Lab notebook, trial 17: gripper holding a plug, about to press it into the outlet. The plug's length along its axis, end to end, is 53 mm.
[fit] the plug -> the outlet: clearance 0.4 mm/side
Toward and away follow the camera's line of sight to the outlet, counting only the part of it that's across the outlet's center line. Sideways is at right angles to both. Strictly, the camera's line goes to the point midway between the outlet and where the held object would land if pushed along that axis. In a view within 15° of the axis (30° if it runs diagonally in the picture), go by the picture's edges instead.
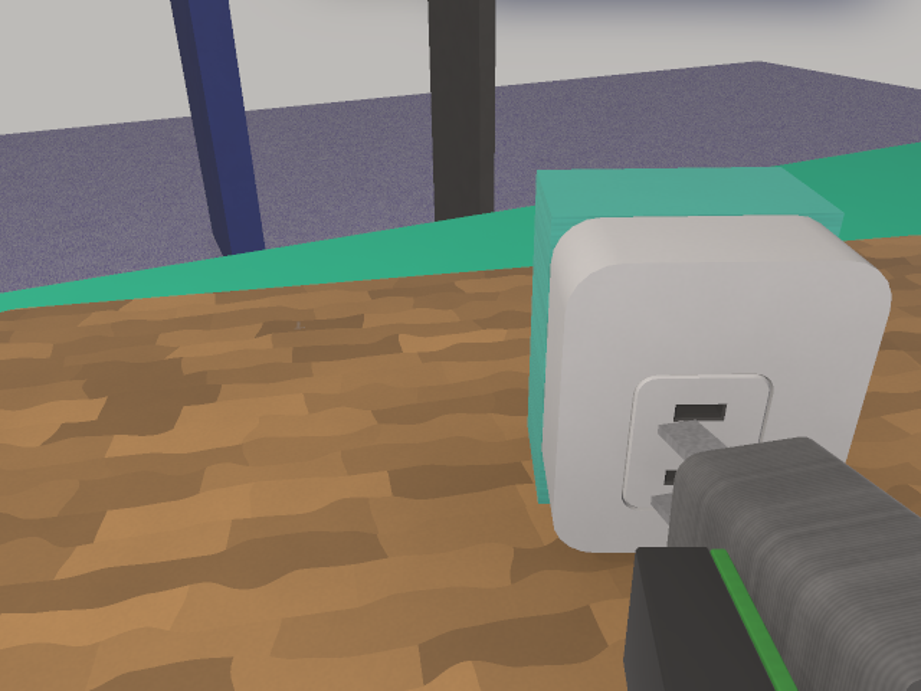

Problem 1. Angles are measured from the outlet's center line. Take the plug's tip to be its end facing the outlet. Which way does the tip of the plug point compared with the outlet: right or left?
Left
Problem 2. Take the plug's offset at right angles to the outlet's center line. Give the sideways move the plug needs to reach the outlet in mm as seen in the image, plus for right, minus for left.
+4.2 mm
